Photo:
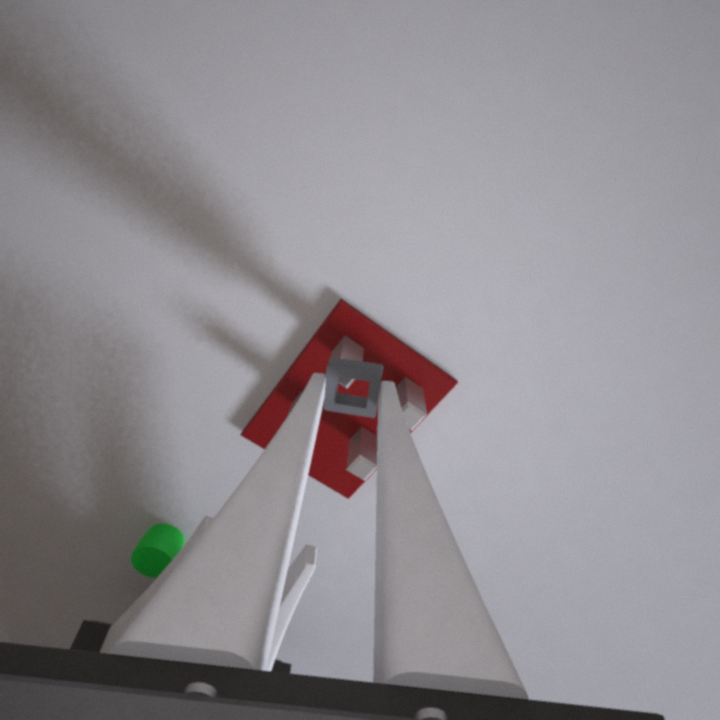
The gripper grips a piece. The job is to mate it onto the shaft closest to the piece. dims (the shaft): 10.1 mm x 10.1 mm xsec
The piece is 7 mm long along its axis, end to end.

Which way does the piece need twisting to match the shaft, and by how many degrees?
Clockwise, 30°
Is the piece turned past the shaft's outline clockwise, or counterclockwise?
counterclockwise
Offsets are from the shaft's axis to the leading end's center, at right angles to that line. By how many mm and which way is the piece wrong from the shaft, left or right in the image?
4.5 mm right
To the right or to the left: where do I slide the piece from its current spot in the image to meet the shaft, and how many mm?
To the left, 4.5 mm
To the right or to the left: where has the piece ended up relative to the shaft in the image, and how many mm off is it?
To the right, 4.5 mm
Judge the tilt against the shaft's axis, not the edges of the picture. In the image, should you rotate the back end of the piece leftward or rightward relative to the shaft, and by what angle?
Rightward, 4°
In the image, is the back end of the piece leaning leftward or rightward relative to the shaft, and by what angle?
Leftward, 4°
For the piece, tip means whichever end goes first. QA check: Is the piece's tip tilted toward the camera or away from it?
The tip is tilted 6° toward the camera.
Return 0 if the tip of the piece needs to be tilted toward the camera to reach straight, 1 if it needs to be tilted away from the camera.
1
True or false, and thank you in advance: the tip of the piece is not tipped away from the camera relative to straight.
True
